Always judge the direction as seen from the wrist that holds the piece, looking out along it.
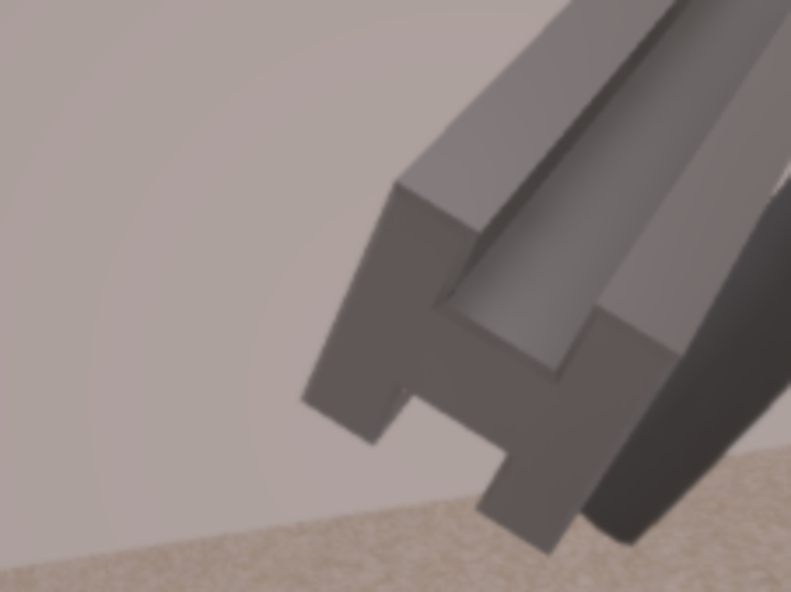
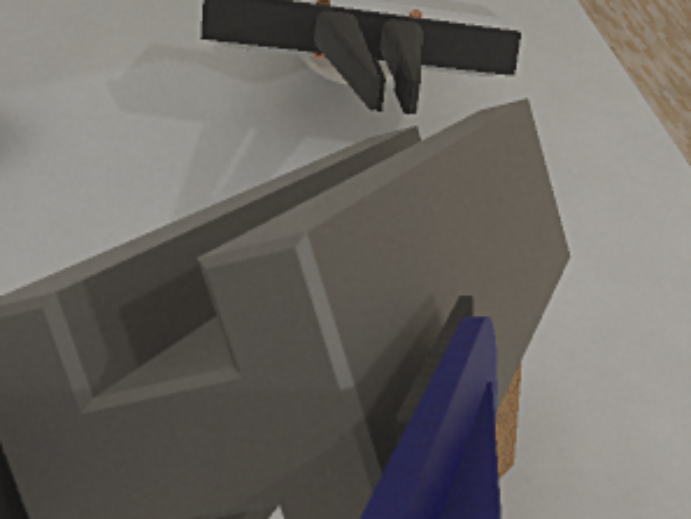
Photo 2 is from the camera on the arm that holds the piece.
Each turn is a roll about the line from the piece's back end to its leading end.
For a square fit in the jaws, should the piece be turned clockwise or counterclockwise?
clockwise
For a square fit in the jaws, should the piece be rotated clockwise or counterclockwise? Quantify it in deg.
14 degrees clockwise
